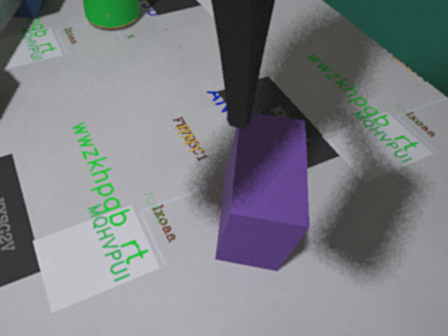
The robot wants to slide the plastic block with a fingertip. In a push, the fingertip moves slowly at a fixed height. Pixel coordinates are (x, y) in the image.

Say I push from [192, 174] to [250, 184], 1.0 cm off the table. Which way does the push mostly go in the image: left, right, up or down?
right

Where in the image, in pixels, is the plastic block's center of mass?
[259, 191]

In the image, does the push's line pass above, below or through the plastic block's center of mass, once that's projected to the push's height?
Above it

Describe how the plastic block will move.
It slides, and turns clockwise by about 25° (seen from above).
